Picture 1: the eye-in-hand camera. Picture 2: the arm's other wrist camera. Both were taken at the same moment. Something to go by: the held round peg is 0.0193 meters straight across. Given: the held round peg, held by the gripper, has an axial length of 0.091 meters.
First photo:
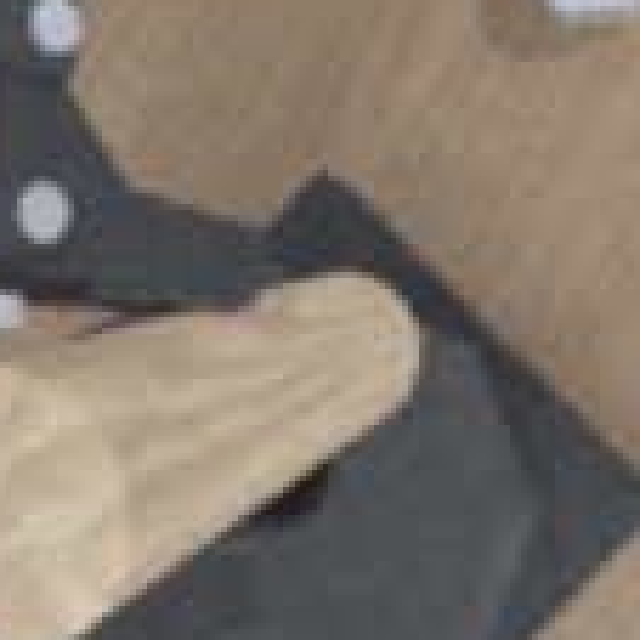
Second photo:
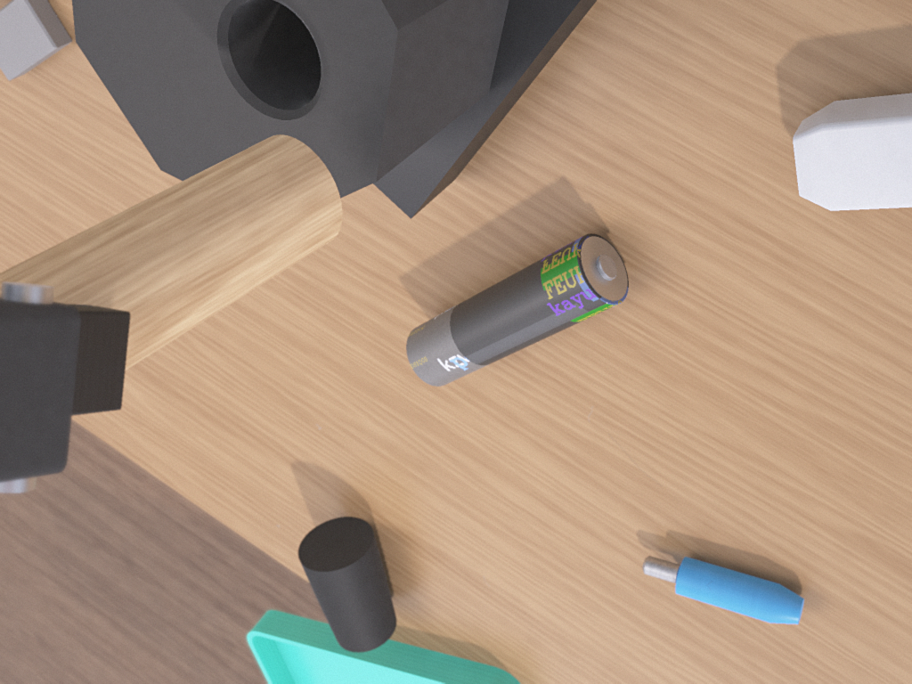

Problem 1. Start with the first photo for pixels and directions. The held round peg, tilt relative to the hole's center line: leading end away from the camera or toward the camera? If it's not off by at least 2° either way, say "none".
none
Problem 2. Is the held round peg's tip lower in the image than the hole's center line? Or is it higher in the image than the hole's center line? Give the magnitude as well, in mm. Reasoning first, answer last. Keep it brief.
Leading end at (344, 350), hole at (260, 456)
Gap along the axis ≈ 16.6 mm
Pushed straight in, it lands at (375, 356)
Its miss has a component of 105.2 px up in the image
Scale that way ≈ 7.35 px/mm
Offset = 105.2 / 7.35 = 14.3 mm
=> higher, 14.3 mm
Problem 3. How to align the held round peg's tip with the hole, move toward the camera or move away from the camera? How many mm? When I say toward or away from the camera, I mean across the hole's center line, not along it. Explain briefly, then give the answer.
The first photo: leading end at (344, 350), hole at (260, 456)
The second photo: leading end at (298, 190), hole at (269, 58)
Let g be the gap along the axis, d the offset away from the first photo's camera, and s the offset downward in the first photo
s ≈ -14.3 mm
In the first photo it looks -11.4 mm out along the axis: 0.31 g + 0.95 d + 0.11 s = -11.4
In the second photo it looks 6.3 mm out along the axis: 0.69 g - 0.28 d + 0.67 s = 6.3
Solving: g = 16.6 mm, d = -15.8 mm
=> away, 15.8 mm
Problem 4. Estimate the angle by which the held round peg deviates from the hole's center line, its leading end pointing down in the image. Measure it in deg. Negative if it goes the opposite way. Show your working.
Leading end at (344, 350)
50 mm back along its center line: (207, 413)
If it were straight, that would be at (210, 323)
The difference has a component of 89.9 px down in the image
At about 10.89 px/mm, that's 89.9 / 10.89 = 8.3 mm
Its back end leans asin(8.3 / 50) = 10° that way, so its leading end points up in the image
=> -10
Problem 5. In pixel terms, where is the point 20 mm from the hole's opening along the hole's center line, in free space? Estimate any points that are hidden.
(212, 459)
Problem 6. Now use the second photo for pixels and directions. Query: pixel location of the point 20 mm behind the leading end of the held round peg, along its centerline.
(205, 243)
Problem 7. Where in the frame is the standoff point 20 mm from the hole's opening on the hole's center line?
(193, 99)
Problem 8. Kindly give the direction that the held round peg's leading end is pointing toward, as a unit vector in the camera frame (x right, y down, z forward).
[0.61, -0.50, 0.62]
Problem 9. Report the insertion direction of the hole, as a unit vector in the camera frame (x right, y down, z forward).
[0.47, -0.53, 0.70]
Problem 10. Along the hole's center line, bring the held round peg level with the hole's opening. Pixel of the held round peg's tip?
(353, 150)
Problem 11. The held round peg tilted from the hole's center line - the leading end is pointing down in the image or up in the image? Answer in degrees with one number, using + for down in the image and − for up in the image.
4
